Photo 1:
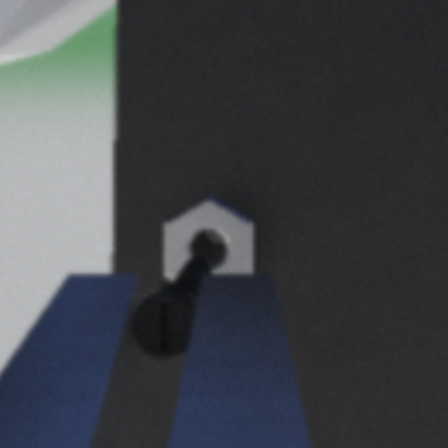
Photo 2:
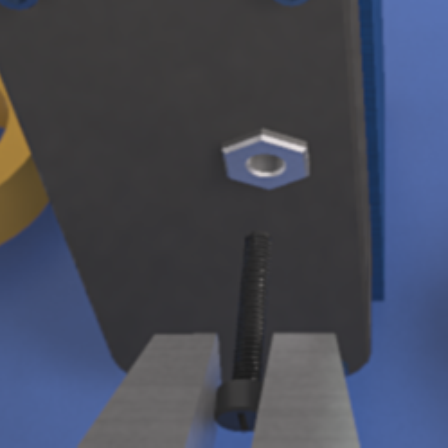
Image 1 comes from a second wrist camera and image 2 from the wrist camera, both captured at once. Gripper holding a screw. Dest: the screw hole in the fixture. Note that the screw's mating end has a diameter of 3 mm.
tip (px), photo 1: [197, 270]
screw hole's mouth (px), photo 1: [208, 248]
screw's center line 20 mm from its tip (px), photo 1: [165, 326]
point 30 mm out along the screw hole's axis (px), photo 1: [161, 327]
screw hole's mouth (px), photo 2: [265, 165]
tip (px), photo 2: [258, 237]
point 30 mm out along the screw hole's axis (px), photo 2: [244, 427]
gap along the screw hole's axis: 9 mm
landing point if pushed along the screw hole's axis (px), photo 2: [264, 165]
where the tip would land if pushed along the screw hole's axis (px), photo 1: [209, 249]

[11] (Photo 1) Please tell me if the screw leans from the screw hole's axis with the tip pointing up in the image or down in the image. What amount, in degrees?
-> 0.0 degrees

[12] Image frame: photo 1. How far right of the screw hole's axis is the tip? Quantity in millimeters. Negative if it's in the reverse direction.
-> 0

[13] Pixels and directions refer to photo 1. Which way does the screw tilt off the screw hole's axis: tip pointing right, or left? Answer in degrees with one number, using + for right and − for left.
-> 0.0
